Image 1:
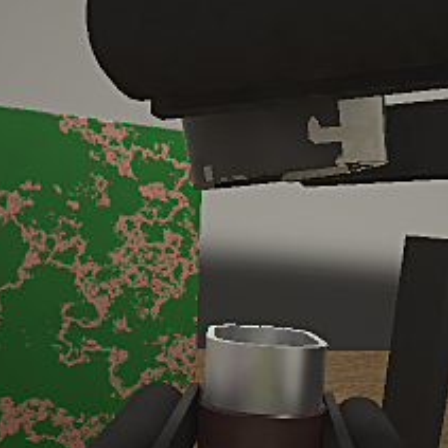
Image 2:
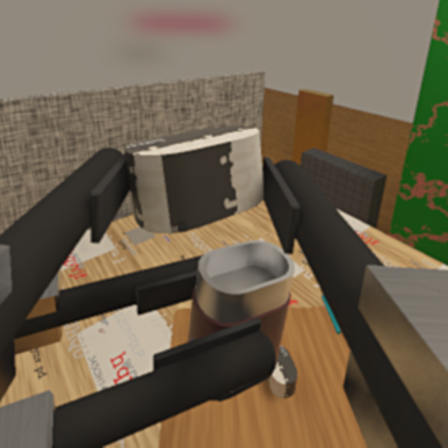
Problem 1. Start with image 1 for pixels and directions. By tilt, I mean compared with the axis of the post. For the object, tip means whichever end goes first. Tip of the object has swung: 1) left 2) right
2
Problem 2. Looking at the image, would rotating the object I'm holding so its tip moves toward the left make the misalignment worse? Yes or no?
No
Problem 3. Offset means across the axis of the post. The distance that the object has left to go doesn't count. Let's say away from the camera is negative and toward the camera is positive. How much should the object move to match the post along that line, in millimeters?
-22.6 mm
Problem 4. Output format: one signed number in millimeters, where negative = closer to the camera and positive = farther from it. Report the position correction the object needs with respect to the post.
22.6
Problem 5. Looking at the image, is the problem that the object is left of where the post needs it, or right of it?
It's right of it.
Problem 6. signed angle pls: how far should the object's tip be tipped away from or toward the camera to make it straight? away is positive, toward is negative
-9°
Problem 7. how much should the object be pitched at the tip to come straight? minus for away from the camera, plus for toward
+9°
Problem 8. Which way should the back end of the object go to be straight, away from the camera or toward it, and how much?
Away from the camera, 9 degrees.
